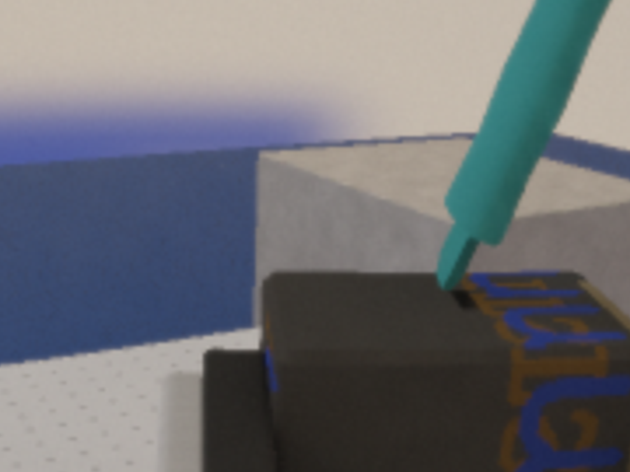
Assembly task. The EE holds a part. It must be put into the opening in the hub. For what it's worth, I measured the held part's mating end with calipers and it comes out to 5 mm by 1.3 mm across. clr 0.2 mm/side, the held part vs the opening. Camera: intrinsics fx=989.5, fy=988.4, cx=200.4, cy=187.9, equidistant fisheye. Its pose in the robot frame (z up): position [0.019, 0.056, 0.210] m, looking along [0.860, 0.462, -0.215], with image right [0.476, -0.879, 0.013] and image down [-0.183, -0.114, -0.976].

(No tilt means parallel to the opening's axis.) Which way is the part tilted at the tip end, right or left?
Left
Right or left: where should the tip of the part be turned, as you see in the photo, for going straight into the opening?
right
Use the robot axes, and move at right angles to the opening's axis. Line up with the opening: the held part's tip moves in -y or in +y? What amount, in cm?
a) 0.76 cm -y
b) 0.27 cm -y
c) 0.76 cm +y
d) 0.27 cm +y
b
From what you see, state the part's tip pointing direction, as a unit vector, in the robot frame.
[0.02, 0.36, -0.93]
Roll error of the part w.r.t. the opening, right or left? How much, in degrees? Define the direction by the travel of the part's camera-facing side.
Can't tell exactly from this view: somewhere between 4 degrees left and 28 degrees right. I'd look again from closer, or from another side.
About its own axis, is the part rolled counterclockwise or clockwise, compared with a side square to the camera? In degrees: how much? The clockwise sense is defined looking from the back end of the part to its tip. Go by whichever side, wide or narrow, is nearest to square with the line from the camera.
Hard to tell from this view: somewhere between 3 degrees counterclockwise and 35 degrees counterclockwise. A closer look or another angle would help.
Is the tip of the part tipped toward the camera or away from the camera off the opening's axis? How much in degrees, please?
6 degrees away
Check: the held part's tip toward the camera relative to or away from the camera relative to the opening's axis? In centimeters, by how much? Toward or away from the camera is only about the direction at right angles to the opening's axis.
0.24 cm away
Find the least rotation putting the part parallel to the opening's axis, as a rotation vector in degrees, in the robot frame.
[-21, 1, 0]
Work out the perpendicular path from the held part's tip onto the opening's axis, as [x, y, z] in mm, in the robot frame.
[-1.9, -2.7, 0.0]
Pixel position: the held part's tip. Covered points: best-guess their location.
[442, 281]
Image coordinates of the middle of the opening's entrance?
[463, 298]
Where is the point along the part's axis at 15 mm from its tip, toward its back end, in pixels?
[507, 145]
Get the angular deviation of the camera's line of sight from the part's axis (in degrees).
68
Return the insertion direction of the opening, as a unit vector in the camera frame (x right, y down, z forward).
[-0.01, 0.97, 0.22]
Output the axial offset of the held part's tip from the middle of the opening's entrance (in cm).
0.07
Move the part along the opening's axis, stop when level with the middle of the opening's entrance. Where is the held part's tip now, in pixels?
[441, 289]
